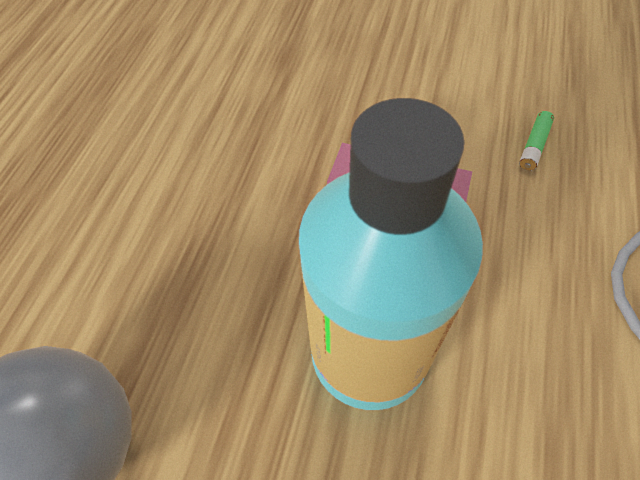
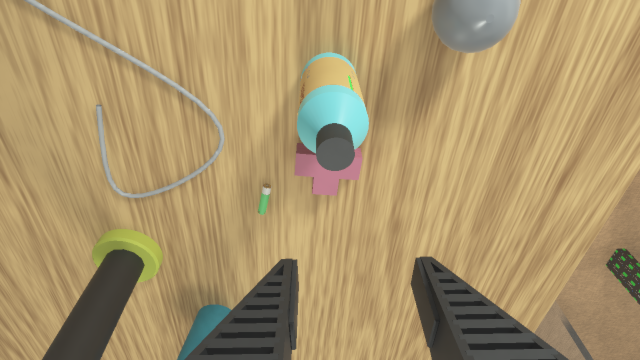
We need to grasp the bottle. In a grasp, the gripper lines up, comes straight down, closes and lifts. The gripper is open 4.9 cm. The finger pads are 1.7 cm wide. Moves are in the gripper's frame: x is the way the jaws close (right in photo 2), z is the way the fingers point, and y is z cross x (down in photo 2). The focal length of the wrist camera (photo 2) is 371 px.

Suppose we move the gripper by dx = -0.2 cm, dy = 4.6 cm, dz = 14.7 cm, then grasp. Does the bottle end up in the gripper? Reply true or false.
false
